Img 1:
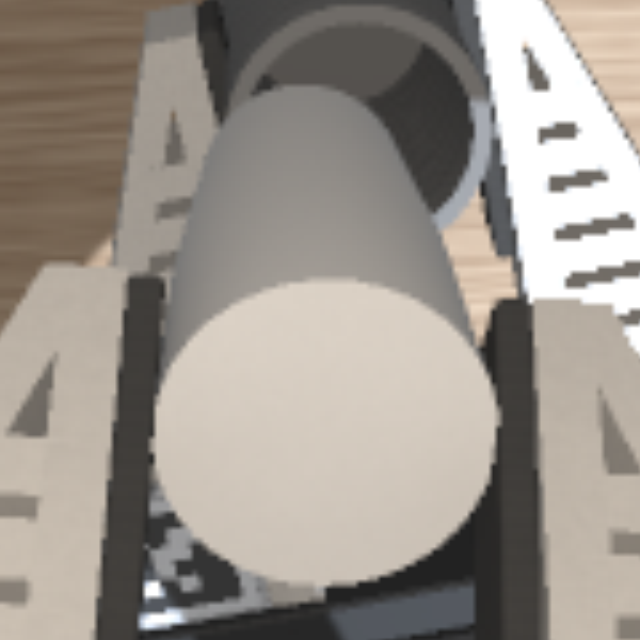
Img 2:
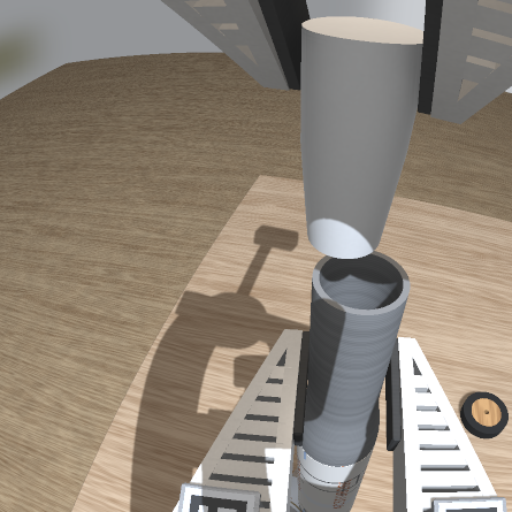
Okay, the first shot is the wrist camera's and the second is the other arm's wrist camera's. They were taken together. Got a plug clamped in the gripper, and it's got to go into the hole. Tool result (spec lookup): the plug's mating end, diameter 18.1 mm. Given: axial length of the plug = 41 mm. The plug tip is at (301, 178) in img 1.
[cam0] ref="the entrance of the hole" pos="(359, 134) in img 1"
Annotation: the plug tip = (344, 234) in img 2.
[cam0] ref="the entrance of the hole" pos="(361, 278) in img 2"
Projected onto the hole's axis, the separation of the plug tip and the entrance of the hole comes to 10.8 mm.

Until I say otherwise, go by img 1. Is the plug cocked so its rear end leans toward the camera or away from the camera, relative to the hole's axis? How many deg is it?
Away, 3 degrees
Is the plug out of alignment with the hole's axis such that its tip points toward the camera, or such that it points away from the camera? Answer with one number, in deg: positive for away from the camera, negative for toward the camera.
-3
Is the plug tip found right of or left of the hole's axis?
Left
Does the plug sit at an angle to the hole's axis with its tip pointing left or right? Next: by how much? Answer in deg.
0 degrees
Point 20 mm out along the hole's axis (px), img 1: (375, 218)
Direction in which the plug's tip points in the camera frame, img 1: [0.00, -0.39, 0.92]
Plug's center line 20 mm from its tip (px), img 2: (353, 145)
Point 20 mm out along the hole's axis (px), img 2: (374, 200)
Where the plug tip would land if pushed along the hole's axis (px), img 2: (339, 274)
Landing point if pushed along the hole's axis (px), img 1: (297, 135)
